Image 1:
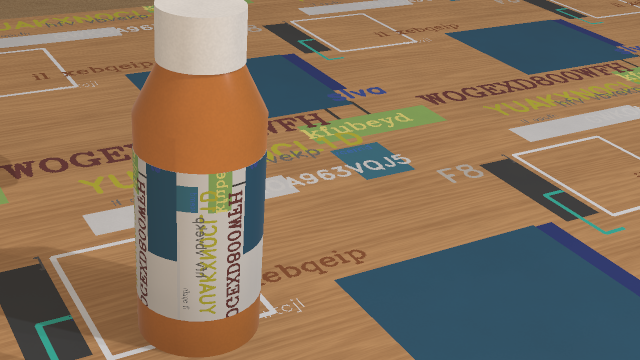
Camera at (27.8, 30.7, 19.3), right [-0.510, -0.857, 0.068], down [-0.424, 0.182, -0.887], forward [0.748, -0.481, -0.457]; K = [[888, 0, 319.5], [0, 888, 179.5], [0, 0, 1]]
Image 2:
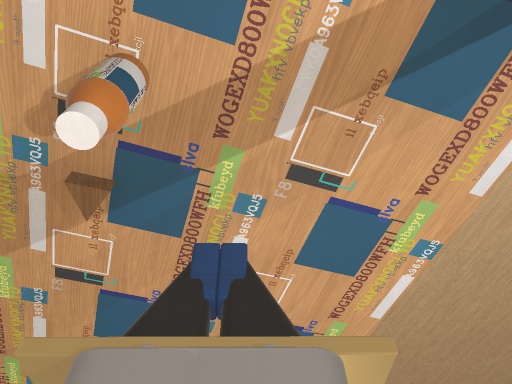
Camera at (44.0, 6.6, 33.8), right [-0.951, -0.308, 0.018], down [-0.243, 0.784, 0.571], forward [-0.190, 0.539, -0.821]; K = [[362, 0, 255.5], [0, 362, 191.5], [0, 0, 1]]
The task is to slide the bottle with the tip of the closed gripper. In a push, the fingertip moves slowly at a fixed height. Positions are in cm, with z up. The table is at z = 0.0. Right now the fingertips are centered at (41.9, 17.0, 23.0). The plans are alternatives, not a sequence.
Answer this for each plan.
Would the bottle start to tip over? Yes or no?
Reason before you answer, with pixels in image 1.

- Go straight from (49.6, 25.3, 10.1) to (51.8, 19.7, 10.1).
Center of mass: (200, 194)
Path: (47, 100) to (208, 49)
The push is 10.1 cm up, and the edge of the base is 2.1 cm past the center of mass.
Tipping takes table friction over about 0.2, and most tables have more.
Answer: Yes

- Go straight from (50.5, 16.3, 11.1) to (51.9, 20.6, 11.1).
Center of mass: (200, 194)
Path: (328, 19) to (182, 19)
The push is 11.1 cm up, and the edge of the base is 2.1 cm past the center of mass.
Tipping takes table friction over about 0.2, and most tables have more.
Answer: Yes
